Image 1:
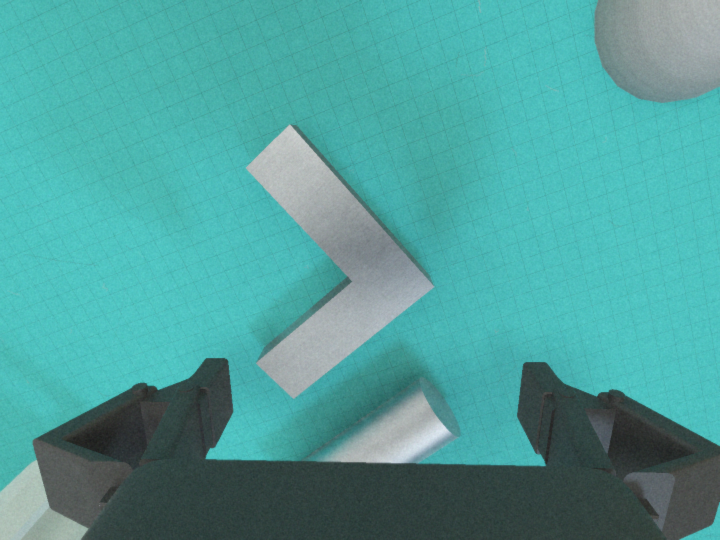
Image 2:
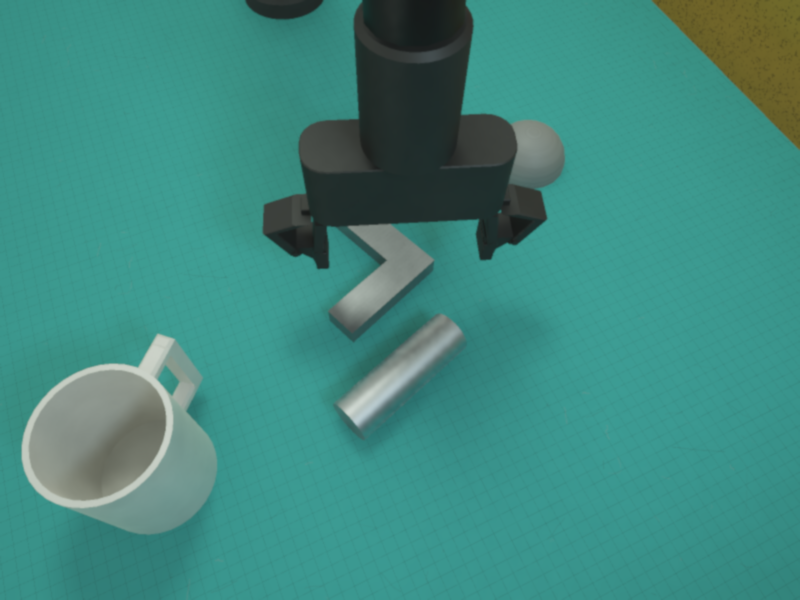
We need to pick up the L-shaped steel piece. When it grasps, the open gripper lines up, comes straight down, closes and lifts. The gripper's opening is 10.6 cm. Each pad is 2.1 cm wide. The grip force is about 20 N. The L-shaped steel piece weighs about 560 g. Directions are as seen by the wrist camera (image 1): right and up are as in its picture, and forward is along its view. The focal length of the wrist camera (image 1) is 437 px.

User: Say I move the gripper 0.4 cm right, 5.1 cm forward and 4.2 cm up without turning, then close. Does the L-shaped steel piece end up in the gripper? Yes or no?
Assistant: Yes

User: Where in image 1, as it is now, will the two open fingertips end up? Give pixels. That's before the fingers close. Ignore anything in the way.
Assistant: [269, 271] and [488, 272]
